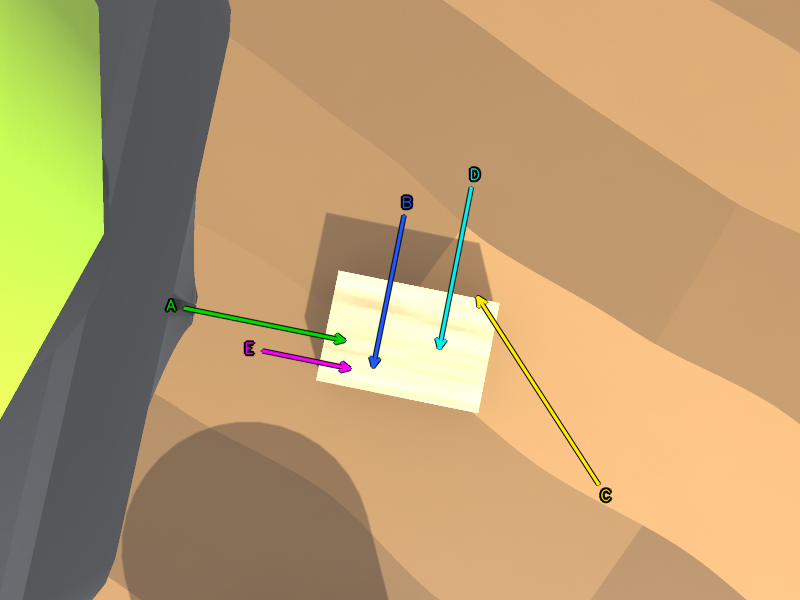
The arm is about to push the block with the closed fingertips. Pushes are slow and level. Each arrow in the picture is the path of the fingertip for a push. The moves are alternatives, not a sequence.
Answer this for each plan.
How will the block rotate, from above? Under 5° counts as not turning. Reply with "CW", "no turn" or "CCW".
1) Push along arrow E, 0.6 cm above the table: CCW
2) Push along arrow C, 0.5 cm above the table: CCW
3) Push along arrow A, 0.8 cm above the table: no turn
